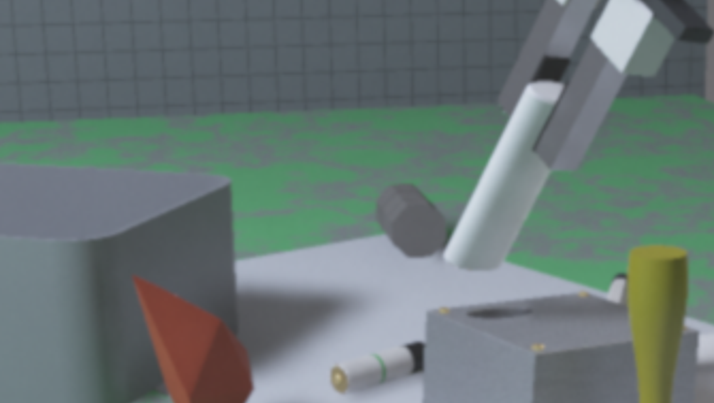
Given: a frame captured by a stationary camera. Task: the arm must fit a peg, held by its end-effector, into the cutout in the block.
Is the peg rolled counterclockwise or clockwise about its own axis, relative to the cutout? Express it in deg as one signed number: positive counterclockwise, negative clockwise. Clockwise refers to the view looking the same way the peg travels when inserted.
0
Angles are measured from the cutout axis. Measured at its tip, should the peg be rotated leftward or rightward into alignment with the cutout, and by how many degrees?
Rightward, 21°
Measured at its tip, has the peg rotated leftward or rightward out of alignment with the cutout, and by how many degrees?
Leftward, 21°
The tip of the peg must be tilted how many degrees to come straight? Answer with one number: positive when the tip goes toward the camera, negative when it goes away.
+22°
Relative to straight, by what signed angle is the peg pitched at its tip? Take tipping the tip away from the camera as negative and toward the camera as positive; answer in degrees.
-22°
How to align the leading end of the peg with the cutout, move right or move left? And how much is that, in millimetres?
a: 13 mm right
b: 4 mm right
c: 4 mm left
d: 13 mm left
a
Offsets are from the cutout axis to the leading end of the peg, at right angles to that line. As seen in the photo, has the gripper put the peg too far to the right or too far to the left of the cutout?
It has put it too far to the left.
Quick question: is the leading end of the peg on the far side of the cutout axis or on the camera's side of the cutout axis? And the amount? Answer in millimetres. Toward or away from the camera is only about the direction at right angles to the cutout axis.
Unclear from this view: probably between 11 mm to the camera's side and 5 mm to the far side. I'd look again from closer, or from another side.
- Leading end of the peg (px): (472, 261)
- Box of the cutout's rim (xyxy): [467, 306, 531, 318]
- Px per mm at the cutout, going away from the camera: 0.6
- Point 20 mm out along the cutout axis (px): (502, 266)
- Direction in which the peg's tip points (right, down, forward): [-0.41, 0.75, 0.52]
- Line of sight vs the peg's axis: 59°
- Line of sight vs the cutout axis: 76°
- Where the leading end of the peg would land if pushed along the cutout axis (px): (469, 315)
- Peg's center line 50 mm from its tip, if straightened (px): (478, 141)
